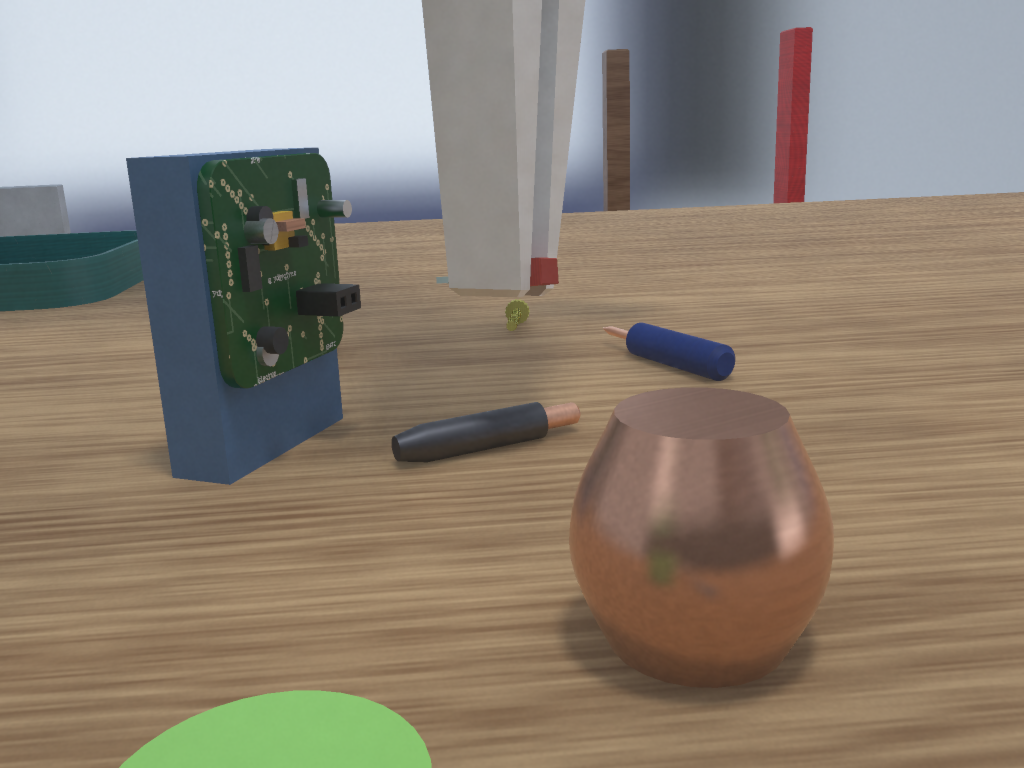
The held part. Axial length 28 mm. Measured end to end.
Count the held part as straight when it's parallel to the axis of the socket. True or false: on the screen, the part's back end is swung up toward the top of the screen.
True
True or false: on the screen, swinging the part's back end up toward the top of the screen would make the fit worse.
True
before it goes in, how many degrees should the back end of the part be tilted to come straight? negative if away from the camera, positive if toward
-3°
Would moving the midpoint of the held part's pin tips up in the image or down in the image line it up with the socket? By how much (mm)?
5 mm down
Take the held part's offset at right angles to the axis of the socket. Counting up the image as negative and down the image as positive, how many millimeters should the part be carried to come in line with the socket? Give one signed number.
+5 mm
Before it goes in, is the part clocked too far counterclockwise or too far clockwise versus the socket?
clockwise
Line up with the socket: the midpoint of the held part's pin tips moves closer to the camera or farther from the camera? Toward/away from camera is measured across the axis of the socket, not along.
Closer
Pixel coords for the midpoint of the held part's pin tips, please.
[442, 280]
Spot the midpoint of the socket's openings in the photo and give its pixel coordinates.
[349, 300]
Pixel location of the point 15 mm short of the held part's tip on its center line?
[499, 275]
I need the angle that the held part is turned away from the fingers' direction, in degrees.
84
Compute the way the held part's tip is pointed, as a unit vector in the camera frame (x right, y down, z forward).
[-0.92, 0.03, 0.40]
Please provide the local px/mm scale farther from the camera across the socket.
2.1
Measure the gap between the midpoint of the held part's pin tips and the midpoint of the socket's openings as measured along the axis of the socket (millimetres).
22
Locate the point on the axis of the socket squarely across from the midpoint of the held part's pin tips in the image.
[431, 303]
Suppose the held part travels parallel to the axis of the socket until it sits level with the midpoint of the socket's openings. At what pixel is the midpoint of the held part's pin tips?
[362, 278]
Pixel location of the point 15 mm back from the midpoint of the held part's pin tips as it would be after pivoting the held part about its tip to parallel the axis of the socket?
[500, 281]
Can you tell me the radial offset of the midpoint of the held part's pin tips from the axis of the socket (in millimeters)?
8
